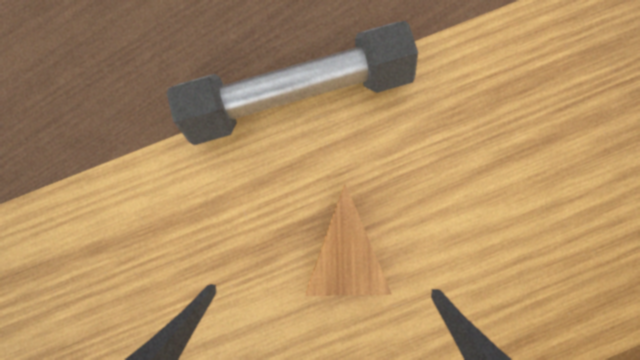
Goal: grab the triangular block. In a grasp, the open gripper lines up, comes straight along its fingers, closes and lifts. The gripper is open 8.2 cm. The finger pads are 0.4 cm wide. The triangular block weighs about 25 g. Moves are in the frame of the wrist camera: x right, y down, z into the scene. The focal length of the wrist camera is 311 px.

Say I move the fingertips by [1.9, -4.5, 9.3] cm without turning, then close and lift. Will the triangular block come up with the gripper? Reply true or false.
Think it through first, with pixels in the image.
Open fingertips: [289, 174] and [410, 176]
Their height above the table: 2.2 cm
Way in: clear.
Between the pads: nothing. They close 0.6 cm to the side of it.
Answer: false

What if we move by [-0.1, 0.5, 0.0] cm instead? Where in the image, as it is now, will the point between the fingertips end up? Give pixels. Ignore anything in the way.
[321, 305]

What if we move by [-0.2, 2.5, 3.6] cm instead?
[319, 314]

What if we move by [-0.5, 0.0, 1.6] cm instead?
[312, 277]
